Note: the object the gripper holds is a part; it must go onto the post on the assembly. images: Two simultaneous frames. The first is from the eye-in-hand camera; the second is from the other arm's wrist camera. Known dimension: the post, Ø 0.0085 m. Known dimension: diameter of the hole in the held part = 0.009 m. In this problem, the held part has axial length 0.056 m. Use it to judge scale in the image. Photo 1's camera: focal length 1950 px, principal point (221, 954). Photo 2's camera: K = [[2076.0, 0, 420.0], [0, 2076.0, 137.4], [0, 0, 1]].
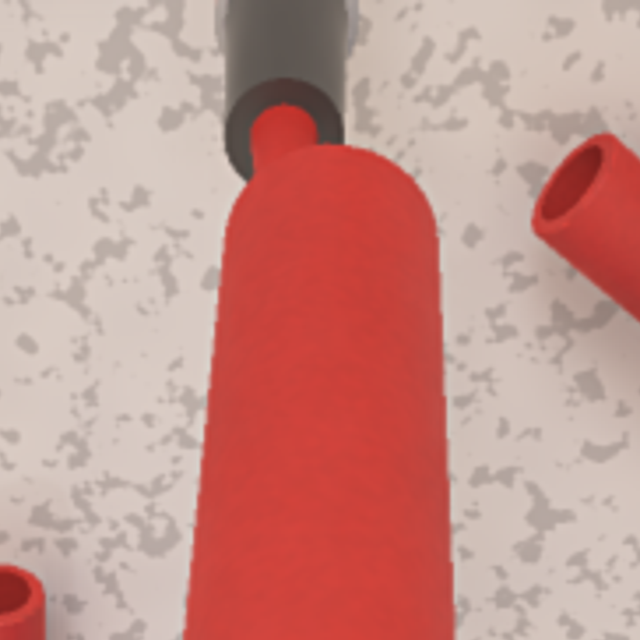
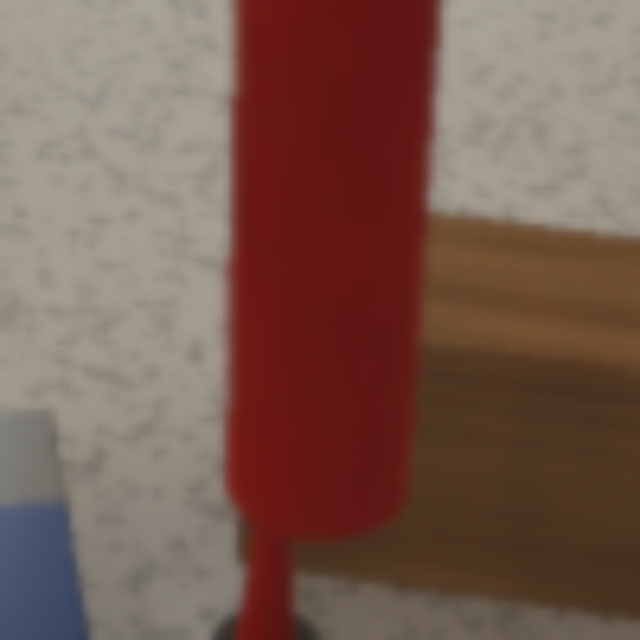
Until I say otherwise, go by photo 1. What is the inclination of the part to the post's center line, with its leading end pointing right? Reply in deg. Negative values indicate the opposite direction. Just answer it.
1.2
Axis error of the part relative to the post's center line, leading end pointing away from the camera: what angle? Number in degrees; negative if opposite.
0.6
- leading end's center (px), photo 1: (331, 246)
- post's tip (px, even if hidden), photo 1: (282, 224)
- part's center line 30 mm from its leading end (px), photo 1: (321, 563)
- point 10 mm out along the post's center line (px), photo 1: (280, 316)
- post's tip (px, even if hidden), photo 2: (273, 517)
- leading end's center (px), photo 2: (317, 487)
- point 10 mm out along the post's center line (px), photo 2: (280, 393)
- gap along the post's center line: 2 mm
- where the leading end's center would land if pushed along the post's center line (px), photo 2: (315, 516)
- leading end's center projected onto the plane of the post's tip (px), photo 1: (330, 225)
